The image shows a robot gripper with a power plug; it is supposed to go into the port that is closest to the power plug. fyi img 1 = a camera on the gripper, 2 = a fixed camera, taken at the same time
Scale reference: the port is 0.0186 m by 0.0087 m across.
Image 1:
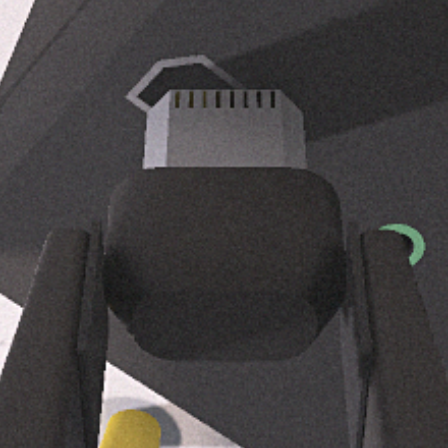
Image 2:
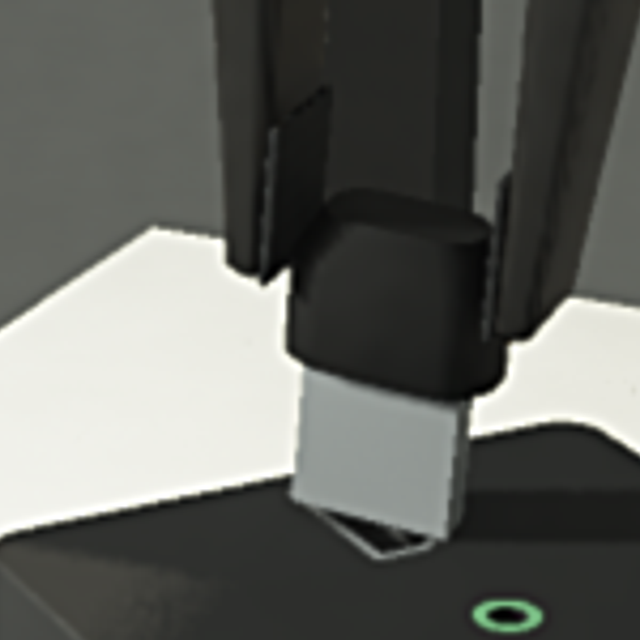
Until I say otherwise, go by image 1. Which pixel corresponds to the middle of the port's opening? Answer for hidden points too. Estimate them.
(220, 118)
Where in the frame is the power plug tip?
(225, 117)
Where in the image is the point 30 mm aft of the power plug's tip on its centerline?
(224, 290)
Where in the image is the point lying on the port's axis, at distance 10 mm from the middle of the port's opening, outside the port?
(213, 164)
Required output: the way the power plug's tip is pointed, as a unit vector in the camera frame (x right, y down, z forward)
[0.00, -0.64, 0.77]
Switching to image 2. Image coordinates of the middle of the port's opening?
(373, 515)
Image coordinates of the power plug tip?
(381, 505)
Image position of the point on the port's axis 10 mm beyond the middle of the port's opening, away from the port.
(376, 432)
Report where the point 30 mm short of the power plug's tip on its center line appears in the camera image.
(404, 260)
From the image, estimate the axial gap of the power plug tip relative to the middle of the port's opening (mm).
1 mm
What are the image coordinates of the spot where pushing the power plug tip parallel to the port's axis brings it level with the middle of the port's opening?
(381, 514)
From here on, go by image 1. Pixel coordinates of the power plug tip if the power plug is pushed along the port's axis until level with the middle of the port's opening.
(225, 112)
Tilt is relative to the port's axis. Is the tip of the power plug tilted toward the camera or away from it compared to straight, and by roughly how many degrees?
Toward the camera, 2.9°
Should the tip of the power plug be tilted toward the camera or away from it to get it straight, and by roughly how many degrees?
Away from the camera, 2.9°
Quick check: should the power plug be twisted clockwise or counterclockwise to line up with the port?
clockwise
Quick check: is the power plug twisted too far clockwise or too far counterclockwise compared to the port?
counterclockwise
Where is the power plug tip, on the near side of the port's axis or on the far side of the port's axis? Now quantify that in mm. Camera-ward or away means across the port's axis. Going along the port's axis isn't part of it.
near side, 1 mm
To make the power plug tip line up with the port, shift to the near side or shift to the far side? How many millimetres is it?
far side, 1 mm
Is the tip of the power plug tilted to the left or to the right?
The tip is tilted to the left.
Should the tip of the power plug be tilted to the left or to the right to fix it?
The tip should be tilted to the right.
